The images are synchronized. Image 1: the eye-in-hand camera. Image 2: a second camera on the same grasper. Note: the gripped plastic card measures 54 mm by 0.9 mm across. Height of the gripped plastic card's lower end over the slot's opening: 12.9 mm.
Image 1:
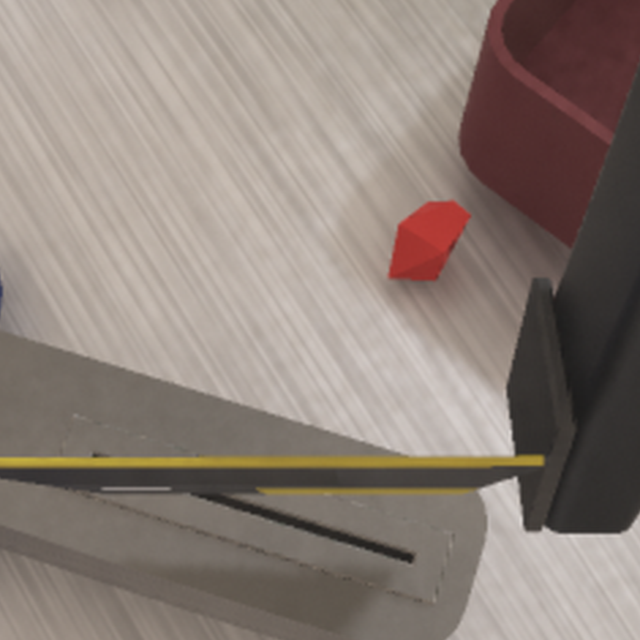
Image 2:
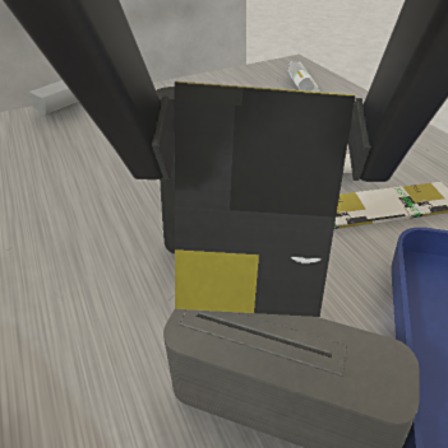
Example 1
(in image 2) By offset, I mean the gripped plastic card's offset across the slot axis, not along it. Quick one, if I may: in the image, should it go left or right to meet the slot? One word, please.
right
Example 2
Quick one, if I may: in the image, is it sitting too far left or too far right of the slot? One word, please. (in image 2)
left
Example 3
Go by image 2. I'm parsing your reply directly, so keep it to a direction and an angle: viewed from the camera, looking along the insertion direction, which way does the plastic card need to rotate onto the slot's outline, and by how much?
clockwise 17°
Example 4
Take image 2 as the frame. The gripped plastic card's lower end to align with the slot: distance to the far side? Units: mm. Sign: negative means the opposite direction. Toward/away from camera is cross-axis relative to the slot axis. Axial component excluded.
-0.2
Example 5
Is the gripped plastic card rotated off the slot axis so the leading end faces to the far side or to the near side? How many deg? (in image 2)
10° to the near side
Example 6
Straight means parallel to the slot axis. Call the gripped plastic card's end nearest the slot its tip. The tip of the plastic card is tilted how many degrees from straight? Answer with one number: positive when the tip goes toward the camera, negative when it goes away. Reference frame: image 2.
+10°
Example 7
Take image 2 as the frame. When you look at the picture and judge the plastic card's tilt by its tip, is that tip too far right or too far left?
The tip is too far left.
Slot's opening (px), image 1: (250, 508)
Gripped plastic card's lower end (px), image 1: (283, 491)
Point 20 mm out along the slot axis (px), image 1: (247, 480)
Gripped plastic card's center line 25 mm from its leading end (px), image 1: (273, 486)
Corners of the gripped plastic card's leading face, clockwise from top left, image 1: (115, 488), (453, 488), (453, 494), (115, 494)
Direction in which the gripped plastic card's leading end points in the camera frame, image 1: [0.06, 0.09, 0.99]
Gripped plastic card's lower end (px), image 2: (248, 312)
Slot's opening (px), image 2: (261, 333)
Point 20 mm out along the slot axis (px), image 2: (262, 300)
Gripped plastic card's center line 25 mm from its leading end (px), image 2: (252, 257)
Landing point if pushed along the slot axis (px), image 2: (248, 333)
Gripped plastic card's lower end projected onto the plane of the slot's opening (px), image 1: (282, 508)
